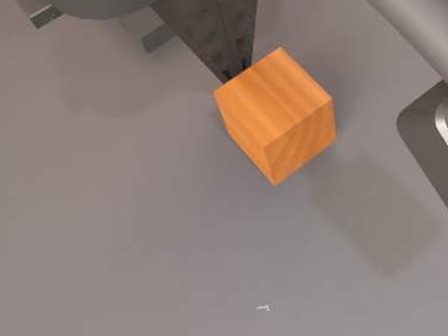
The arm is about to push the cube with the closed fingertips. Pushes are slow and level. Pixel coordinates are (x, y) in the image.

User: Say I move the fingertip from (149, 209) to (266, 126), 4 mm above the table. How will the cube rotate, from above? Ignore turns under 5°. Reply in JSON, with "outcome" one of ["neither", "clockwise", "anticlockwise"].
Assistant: {"outcome": "clockwise"}
